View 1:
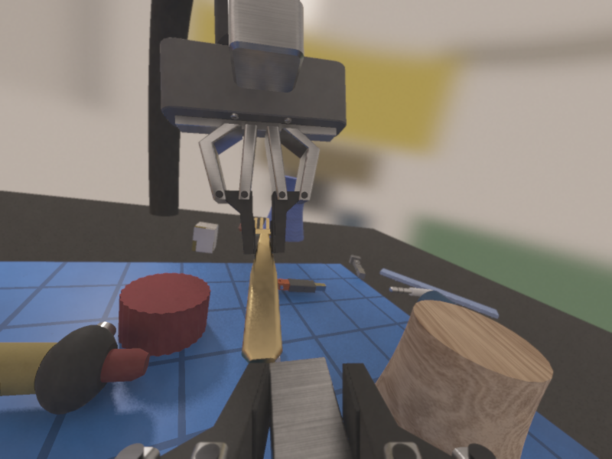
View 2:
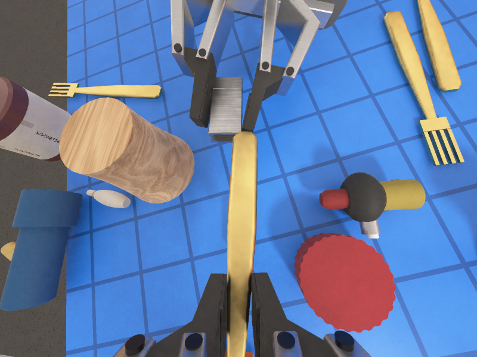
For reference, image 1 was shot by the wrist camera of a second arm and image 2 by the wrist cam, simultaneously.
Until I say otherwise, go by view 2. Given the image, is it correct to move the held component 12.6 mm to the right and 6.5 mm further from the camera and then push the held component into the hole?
No. That move goes the wrong way. Shift the held component 12.6 mm to the left and 6.5 mm further from the camera. Then slide it straight in.
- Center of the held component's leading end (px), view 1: (262, 361)
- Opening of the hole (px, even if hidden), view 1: (296, 370)
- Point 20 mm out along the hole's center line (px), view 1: (290, 329)
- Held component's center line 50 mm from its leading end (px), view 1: (263, 281)
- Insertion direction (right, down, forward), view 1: [0.18, 0.40, -0.90]
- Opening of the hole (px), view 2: (225, 138)
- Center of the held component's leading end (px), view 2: (245, 133)
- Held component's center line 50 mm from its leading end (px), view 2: (242, 213)
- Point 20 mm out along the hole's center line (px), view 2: (224, 165)
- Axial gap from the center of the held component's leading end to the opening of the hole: 0.3 mm
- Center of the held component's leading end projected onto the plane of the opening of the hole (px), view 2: (245, 132)
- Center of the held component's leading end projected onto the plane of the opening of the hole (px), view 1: (262, 362)
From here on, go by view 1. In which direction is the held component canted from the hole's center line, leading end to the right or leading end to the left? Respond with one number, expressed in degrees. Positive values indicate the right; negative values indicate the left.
-1.8
